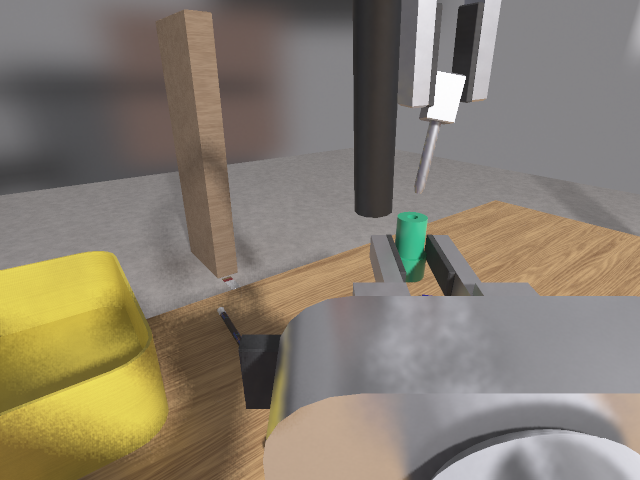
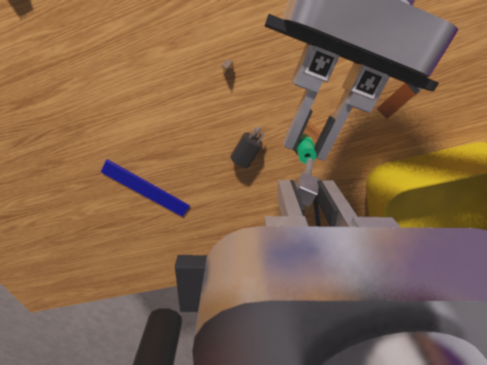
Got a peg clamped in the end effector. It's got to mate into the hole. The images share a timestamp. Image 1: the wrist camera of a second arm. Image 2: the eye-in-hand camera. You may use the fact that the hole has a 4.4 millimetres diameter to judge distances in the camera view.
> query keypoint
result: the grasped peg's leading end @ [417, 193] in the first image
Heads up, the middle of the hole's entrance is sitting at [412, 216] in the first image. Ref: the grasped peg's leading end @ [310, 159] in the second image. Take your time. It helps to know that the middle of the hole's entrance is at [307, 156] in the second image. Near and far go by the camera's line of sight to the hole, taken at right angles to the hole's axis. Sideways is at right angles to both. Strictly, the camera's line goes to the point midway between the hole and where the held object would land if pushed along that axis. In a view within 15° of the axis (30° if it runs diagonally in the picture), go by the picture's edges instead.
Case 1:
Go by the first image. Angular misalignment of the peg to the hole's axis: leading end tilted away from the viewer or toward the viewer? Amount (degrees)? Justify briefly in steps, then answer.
If it were straight, the peg would be seen about 73° from end-on
It's seen about 85° from end-on
Its tail end leans 85 - 73 = 12° away from the viewer, so its leading end points toward the viewer
=> 12° toward

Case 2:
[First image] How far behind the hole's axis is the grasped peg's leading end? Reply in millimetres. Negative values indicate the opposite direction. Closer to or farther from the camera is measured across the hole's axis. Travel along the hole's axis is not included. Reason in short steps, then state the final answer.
The first image: leading end at [417, 193], hole at [412, 216]
The second image: leading end at [310, 159], hole at [307, 156]
Let g be the gap along the axis, d the offset away from the first image's camera, and s the offset to the right in the first image
s ≈ 1.0 mm
In the first image it looks 9.3 mm out along the axis: 0.94 g + 0.35 d = 9.3
In the second image it looks 0.9 mm across the axis (right is positive): -0.86 d - 0.51 s = 0.9
Solving: g = 10.5 mm, d = -1.6 mm
=> -1.6

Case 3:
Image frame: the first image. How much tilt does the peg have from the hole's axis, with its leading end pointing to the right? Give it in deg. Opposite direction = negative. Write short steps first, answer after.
Leading end at [417, 193]
30 mm back along its center line: [437, 112]
If it were straight, that would be at [427, 111]
The difference has a component of 10.7 px to the right
At about 2.9 px/mm, that's 10.7 / 2.9 = 3.7 mm
Its tail end leans asin(3.7 / 30) = 7° that way, so its leading end points to the left
=> -7
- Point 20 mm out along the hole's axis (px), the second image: [312, 168]
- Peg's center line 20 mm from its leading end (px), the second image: [307, 175]
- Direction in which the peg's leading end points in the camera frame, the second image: [0.26, -0.54, 0.80]
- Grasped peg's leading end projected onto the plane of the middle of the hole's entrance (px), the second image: [307, 153]
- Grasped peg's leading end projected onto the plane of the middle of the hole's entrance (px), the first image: [415, 218]
